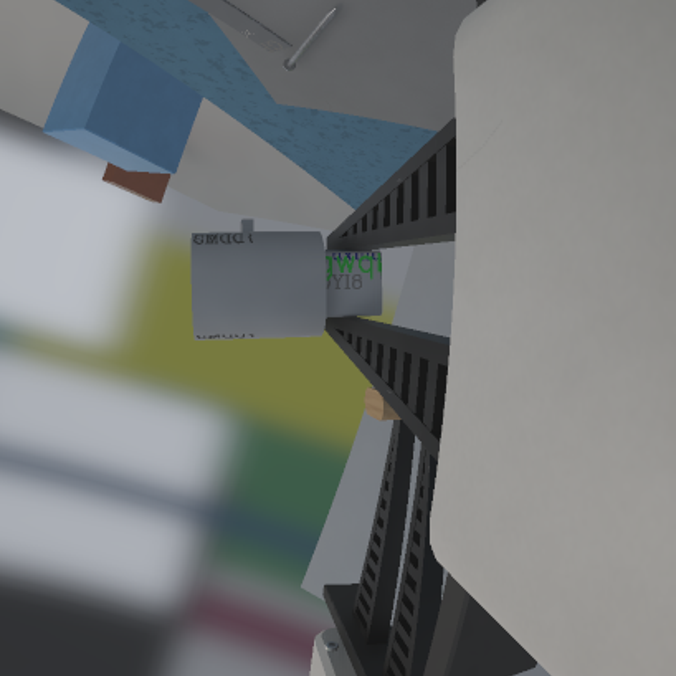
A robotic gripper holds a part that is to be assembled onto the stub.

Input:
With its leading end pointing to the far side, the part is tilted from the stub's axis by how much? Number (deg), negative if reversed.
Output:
0
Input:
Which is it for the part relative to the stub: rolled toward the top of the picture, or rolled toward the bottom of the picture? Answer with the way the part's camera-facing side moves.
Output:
down
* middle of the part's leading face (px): [367, 282]
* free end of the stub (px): [373, 403]
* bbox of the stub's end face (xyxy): [364, 387, 383, 420]
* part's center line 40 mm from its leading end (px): [225, 285]
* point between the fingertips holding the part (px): [333, 282]
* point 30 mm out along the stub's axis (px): [267, 407]
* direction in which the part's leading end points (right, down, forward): [0.99, -0.03, 0.10]
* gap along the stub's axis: 0.0011 m
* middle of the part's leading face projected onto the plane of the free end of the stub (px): [371, 282]
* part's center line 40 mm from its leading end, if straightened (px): [225, 282]
